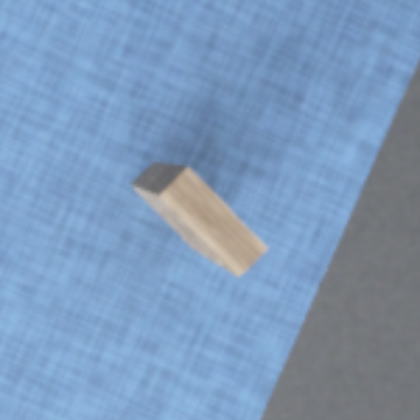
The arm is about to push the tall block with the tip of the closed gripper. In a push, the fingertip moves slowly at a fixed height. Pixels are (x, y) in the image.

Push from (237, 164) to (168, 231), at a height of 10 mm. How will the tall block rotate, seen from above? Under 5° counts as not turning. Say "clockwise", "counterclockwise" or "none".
clockwise
